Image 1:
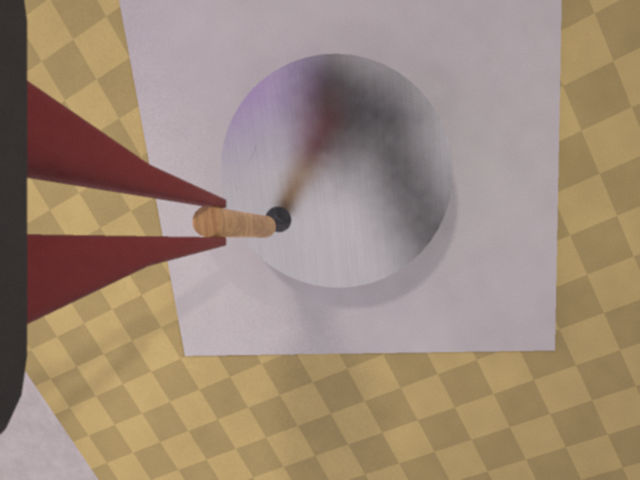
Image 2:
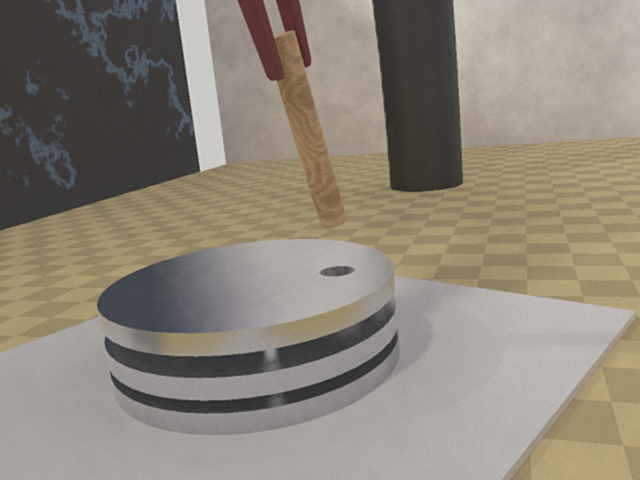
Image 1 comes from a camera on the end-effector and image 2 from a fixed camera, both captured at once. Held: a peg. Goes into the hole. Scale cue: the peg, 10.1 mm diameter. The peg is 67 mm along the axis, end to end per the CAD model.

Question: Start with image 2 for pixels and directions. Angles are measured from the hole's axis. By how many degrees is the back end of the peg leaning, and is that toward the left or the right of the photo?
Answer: 10°, toward the left.
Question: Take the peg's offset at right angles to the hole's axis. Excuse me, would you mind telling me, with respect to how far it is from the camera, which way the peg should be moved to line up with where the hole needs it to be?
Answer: Farther from the camera
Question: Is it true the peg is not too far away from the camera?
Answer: Yes
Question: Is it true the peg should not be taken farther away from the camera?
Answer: No
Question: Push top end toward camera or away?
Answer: away
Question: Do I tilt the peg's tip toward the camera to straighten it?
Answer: Yes.
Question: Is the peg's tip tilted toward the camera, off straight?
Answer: No.
